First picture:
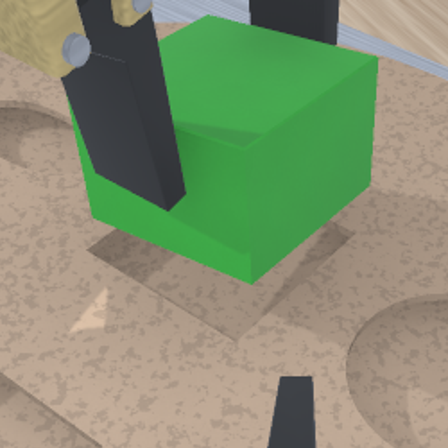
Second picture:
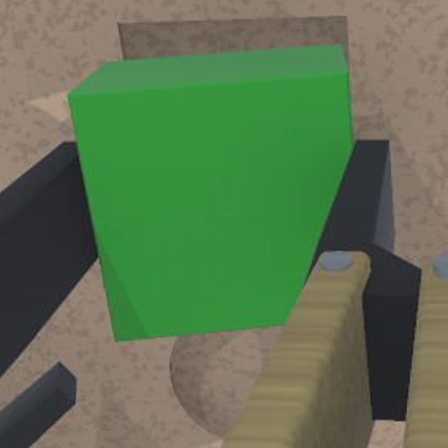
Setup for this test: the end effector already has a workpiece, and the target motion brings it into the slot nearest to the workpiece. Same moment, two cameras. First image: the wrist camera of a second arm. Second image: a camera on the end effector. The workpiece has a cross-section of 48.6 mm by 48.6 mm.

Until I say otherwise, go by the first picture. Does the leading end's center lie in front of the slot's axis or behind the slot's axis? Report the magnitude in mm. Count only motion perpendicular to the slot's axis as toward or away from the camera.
1.9 mm in front
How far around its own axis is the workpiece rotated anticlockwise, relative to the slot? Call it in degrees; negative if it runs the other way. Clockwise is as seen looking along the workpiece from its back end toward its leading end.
+1.7
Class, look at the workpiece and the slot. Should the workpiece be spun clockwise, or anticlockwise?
clockwise
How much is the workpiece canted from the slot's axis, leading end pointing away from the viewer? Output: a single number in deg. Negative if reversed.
-7.3
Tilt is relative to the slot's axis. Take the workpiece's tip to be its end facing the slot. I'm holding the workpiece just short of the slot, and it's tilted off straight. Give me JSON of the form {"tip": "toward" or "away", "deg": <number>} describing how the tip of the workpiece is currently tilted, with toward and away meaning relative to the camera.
{"tip": "toward", "deg": 7.3}
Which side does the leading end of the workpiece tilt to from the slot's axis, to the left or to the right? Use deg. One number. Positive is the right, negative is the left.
+3.4
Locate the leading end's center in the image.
(232,203)
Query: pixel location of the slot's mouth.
(222,241)
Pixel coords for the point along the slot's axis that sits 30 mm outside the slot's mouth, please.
(221,141)
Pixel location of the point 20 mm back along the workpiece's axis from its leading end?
(227,125)
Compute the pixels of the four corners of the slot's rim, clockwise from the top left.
(85,250), (211,158), (355,233), (235,342)
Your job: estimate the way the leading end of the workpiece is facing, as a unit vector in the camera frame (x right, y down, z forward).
[0.05, 0.68, 0.73]
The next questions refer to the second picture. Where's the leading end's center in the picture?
(239,163)
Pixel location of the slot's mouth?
(244,125)
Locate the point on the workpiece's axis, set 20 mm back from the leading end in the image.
(231,192)
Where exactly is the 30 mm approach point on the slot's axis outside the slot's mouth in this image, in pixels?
(226,181)
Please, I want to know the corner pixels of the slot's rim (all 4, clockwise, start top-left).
(117,23), (347,15), (356,216), (151,224)
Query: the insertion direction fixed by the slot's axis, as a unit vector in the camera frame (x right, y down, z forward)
[-0.04, -0.45, 0.89]
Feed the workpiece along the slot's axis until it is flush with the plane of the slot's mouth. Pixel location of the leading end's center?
(246,138)
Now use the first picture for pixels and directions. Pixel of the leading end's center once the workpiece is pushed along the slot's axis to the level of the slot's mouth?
(232,246)
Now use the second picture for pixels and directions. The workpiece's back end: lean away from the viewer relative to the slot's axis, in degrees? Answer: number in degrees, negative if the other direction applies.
-8.0
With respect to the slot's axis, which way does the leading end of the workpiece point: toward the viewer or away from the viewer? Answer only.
Away
